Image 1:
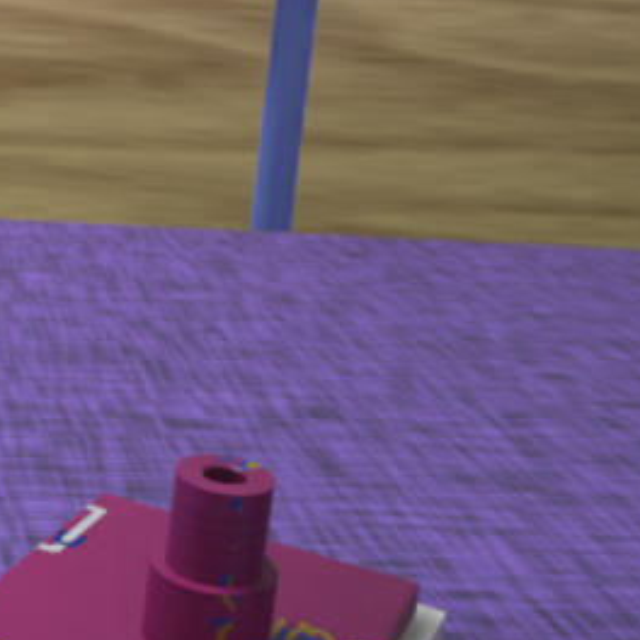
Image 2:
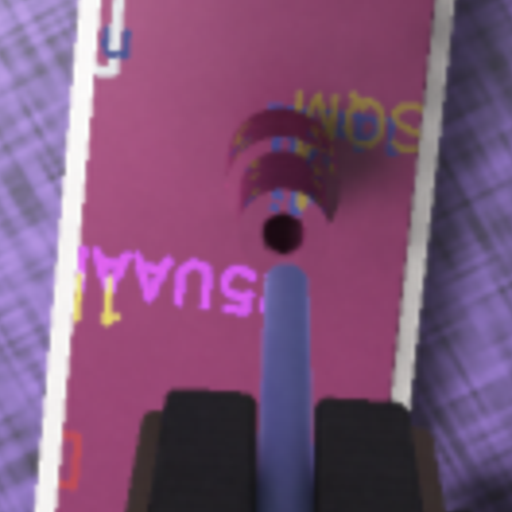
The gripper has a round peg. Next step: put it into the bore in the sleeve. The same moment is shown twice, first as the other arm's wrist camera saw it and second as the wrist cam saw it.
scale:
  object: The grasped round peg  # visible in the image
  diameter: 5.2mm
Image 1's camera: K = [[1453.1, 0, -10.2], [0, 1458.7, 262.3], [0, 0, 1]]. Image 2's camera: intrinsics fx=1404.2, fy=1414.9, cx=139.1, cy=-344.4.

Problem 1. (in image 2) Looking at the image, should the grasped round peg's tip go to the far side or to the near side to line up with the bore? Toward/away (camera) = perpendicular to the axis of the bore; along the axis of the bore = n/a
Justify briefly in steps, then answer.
Image 2: tip at (286, 285), bore at (283, 234)
Image 1: tip at (270, 228), bore at (225, 474)
Let g be the gap along the axis, d the offset away from image 2's camera, and s the offset to the right in image 2
s ≈ 0.2 mm
In image 2 it looks 5.4 mm out along the axis: 0.45 g + 0.89 d = 5.4
In image 1 it looks 31.7 mm out along the axis: 0.92 g - 0.38 d - 0.06 s = 31.7
Solving: g = 30.6 mm, d = -9.4 mm
Answer: Far side

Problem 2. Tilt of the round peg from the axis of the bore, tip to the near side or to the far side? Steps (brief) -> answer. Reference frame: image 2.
If it were straight, the round peg would be seen about 29° from end-on
It's seen about 27° from end-on
Its tail end leans 29 - 27 = 2° to the near side, so its tip points to the far side
Answer: Far side
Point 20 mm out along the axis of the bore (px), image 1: (244, 325)
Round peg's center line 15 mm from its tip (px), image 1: (283, 111)
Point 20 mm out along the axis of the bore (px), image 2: (286, 313)
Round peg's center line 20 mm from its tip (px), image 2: (286, 381)
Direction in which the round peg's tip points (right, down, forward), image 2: [0.11, -0.05, 0.99]
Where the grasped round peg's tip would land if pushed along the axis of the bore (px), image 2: (282, 168)
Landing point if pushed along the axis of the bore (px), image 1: (241, 449)
